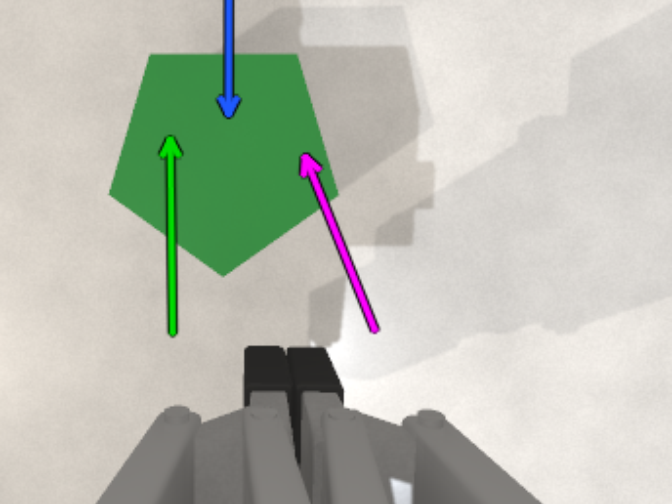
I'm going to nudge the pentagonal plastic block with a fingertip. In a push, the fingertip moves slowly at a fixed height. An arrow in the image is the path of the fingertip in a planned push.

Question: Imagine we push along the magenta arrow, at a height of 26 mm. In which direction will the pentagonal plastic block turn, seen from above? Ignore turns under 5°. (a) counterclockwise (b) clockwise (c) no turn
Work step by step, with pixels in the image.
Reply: The push goes from [374, 329] to [305, 157].
In the image, it goes mostly up.
The center of mass is at [226, 158].
The push's line passes right of the center of mass.
Pushing up, right of the center of mass, turns it counterclockwise.
Answer: a
